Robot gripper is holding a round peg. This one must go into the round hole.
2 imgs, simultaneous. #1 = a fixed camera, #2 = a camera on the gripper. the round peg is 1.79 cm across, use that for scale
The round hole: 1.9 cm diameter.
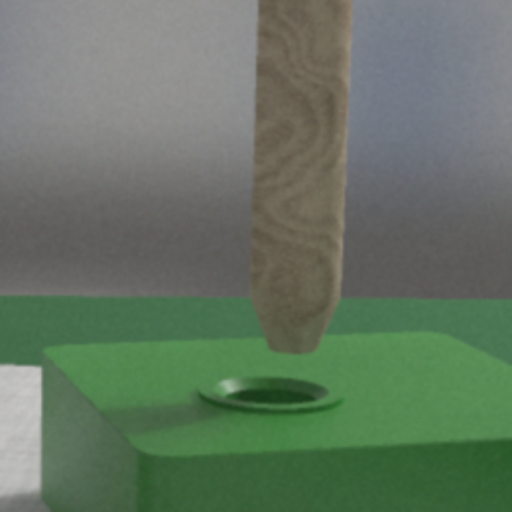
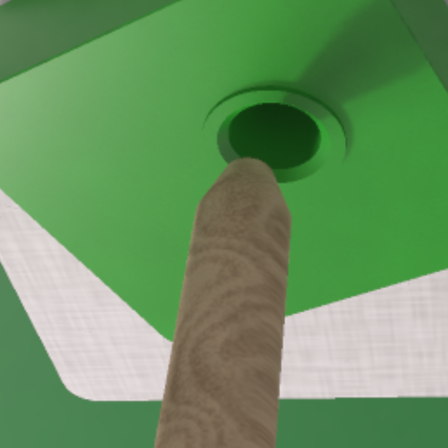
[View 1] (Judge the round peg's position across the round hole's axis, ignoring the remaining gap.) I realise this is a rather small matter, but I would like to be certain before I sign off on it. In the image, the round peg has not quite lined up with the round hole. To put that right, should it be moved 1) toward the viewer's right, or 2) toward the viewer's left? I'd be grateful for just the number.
2
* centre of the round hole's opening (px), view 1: (271, 390)
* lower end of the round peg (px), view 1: (293, 348)
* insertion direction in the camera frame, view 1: [-0.03, 0.97, 0.23]
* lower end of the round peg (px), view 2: (249, 175)
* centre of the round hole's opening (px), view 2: (273, 144)
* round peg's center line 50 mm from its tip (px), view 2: (218, 419)
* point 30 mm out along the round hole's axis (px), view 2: (260, 266)
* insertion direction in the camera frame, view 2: [0.06, -0.63, 0.77]
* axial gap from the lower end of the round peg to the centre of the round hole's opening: 0.0088 m
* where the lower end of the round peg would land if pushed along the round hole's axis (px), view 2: (253, 142)
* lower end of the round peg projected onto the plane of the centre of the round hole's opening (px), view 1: (291, 392)
